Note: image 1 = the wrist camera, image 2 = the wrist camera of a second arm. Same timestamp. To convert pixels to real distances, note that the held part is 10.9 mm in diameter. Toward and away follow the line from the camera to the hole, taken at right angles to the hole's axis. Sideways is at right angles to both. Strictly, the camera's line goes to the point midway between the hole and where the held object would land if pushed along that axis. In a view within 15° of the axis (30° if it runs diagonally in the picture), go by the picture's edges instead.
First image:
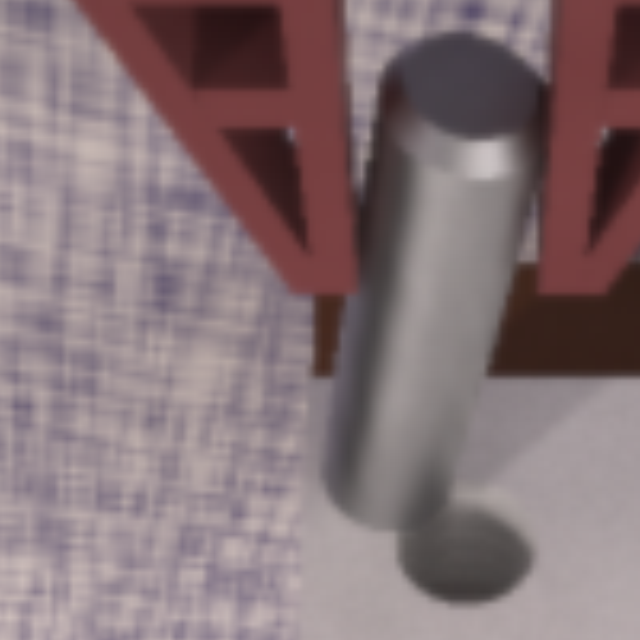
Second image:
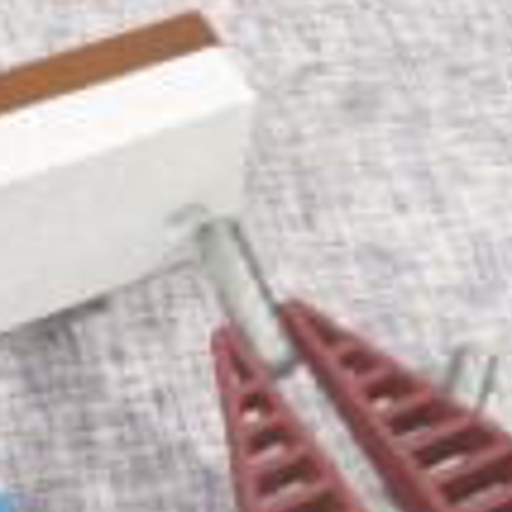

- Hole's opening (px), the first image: [466, 542]
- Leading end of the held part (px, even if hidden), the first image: [385, 483]
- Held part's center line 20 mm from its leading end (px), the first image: [419, 323]
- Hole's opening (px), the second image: [186, 220]
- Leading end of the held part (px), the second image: [212, 227]
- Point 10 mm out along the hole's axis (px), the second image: [208, 252]
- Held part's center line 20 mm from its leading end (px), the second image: [244, 294]
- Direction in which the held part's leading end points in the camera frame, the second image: [-0.33, -0.74, 0.58]
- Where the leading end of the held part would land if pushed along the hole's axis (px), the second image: [210, 225]
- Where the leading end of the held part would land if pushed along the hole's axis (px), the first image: [385, 489]
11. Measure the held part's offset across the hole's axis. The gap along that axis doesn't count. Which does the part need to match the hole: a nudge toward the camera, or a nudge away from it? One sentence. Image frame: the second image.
It needs a nudge toward the camera.
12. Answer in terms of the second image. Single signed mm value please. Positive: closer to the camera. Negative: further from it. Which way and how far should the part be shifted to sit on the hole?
7
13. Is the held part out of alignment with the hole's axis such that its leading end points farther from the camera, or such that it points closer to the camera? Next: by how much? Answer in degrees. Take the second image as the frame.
4° farther
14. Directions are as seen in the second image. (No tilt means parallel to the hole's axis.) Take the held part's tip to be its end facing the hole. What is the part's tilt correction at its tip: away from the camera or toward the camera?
The tip needs 4° toward the camera.
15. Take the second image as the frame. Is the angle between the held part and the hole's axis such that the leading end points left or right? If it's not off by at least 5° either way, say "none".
Right
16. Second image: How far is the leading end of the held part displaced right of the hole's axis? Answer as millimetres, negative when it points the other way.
4
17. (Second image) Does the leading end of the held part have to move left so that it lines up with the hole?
Yes
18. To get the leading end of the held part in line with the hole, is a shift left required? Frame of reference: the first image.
No
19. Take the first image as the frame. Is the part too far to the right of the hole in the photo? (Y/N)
N
